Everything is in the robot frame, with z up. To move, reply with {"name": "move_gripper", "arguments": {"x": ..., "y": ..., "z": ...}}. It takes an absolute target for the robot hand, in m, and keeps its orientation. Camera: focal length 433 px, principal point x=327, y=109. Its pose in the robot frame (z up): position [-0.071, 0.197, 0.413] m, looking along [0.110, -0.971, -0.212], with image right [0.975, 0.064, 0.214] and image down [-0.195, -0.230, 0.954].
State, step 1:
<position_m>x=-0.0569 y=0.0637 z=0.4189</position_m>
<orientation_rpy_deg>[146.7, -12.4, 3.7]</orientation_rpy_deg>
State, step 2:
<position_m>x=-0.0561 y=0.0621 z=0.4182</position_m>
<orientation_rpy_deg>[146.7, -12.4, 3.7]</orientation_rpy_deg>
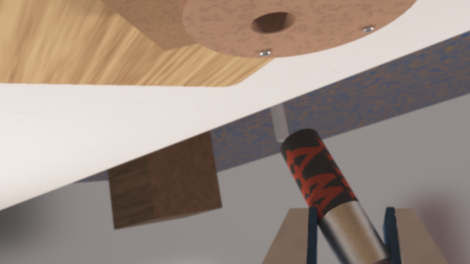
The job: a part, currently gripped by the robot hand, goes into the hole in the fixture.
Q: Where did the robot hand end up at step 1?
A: x=-0.0569 y=0.0637 z=0.4189

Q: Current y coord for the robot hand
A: 0.0621 m
